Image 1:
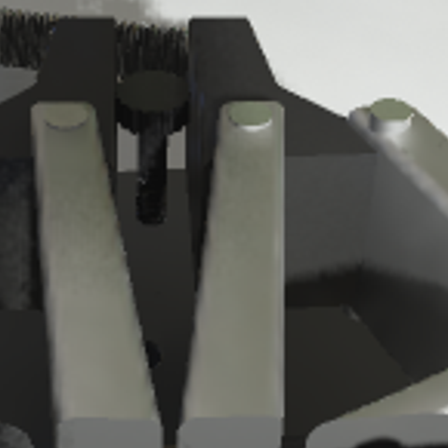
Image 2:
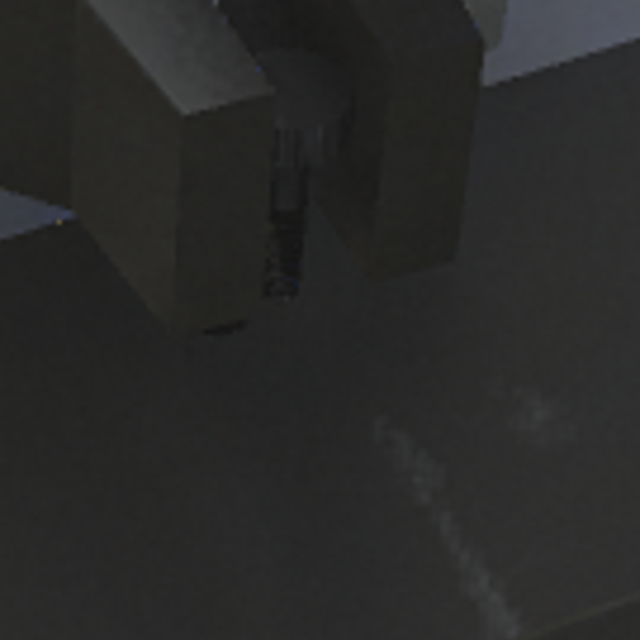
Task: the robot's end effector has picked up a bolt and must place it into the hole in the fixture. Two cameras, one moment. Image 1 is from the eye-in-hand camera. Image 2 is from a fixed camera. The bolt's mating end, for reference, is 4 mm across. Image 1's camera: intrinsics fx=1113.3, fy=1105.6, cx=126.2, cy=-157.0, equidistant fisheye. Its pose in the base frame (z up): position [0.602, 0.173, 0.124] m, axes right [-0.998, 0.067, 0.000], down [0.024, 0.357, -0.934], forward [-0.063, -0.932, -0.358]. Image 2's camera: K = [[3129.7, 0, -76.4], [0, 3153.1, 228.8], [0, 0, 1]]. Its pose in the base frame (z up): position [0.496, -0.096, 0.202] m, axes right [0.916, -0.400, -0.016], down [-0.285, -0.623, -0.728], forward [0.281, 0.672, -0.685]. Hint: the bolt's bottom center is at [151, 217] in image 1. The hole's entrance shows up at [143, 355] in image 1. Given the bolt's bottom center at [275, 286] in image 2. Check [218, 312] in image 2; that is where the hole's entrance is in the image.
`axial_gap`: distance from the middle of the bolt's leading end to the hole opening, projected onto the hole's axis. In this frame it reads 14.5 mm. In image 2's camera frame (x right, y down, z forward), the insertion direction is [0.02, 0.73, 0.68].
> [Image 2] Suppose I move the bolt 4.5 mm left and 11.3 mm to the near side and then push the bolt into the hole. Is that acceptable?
No. That move goes the wrong way. Shift the bolt 4.5 mm left and 11.3 mm to the far side. Then slide it straight in.
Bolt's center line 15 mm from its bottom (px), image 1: [152, 128]
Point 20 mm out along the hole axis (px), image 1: [144, 246]
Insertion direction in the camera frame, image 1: [0.00, 0.93, 0.36]
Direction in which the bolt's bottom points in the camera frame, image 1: [0.00, 0.93, 0.36]
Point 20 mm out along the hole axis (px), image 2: [230, 137]
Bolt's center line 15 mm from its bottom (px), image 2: [286, 146]
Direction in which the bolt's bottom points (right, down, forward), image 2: [0.02, 0.73, 0.68]
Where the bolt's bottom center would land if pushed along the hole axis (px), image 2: [264, 412]
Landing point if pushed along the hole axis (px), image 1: [149, 293]
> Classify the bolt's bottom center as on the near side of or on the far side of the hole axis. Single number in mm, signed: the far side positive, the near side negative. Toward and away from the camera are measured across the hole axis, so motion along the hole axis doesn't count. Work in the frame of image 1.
12.1
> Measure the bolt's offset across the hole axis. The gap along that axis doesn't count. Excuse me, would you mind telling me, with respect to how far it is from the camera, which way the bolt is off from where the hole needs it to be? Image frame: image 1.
Too far from the camera
